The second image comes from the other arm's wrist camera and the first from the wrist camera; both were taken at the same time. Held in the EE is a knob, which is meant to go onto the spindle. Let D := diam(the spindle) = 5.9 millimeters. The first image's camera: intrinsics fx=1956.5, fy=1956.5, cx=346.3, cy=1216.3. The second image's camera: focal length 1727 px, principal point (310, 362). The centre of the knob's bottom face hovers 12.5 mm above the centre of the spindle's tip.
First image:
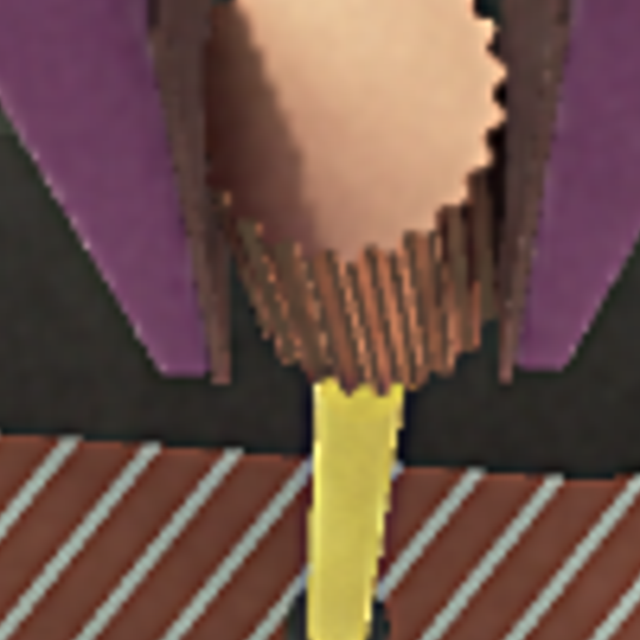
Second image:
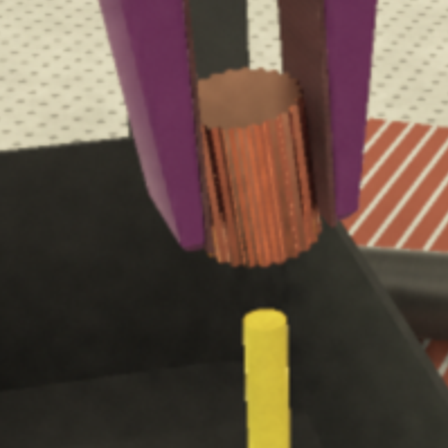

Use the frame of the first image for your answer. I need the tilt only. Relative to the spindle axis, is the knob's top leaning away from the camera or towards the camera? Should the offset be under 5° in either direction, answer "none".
towards

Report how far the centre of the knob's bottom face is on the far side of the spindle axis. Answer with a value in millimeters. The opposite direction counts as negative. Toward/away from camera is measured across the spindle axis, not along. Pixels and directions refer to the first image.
1.9

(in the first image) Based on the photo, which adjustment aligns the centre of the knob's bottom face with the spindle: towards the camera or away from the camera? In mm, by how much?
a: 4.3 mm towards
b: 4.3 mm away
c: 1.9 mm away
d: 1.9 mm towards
d
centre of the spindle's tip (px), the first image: (361, 379)
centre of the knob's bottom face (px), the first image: (377, 261)
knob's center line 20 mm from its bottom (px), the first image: (345, 105)
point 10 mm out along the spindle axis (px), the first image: (368, 309)
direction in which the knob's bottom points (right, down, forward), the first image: [0.10, -0.08, 0.99]
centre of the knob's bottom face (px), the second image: (261, 233)
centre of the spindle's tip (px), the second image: (265, 319)
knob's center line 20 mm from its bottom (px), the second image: (241, 105)
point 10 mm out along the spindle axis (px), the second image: (262, 255)
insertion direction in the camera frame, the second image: [0.02, 0.87, 0.50]
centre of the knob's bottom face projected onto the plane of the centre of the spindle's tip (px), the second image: (264, 313)
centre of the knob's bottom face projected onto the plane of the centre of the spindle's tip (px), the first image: (367, 352)
